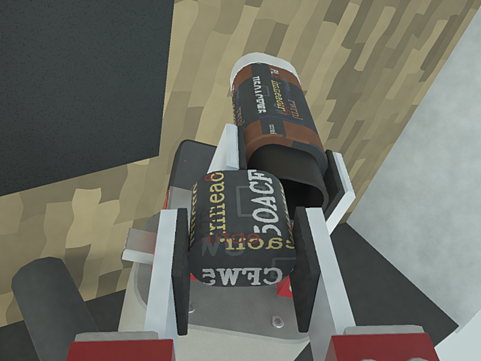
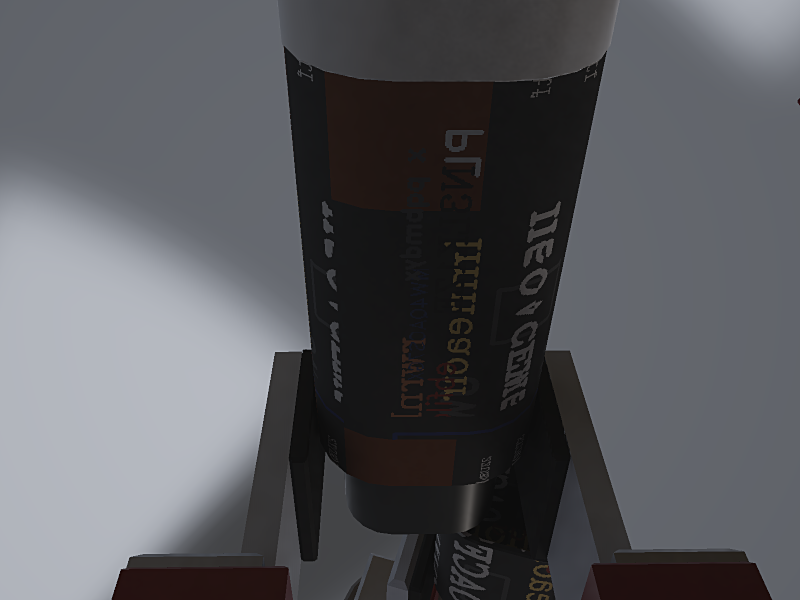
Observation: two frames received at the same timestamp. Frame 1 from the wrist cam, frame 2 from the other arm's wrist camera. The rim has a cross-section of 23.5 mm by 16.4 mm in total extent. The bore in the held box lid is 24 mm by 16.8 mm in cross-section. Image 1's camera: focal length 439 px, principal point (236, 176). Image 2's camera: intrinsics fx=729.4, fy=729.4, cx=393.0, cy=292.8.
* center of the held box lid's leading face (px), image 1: (237, 196)
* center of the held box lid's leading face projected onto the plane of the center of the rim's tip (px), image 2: (521, 489)
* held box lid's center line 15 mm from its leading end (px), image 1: (240, 233)
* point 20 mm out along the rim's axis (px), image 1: (300, 249)
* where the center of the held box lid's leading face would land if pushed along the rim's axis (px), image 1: (237, 188)
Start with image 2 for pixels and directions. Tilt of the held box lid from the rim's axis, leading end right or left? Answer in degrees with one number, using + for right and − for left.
0.0
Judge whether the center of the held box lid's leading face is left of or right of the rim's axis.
right
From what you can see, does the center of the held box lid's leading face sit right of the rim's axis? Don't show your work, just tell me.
yes
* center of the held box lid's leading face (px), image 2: (519, 501)
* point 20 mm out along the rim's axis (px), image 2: (415, 553)
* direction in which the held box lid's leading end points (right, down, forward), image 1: [-0.04, -0.60, 0.80]
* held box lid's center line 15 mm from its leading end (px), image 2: (508, 549)
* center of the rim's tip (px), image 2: (418, 488)
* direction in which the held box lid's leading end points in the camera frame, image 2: [0.01, -0.76, -0.65]
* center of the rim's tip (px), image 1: (289, 200)
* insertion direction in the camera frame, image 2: [0.01, -0.76, -0.65]
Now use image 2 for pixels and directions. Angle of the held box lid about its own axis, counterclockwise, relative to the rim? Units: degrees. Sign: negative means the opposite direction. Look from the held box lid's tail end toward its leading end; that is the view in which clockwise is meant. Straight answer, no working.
17.2
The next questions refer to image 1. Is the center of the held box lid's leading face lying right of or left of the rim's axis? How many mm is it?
14.9 mm left
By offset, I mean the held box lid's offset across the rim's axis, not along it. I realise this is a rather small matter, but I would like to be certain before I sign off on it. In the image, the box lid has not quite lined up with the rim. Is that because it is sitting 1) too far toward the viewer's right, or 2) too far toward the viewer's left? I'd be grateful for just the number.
2
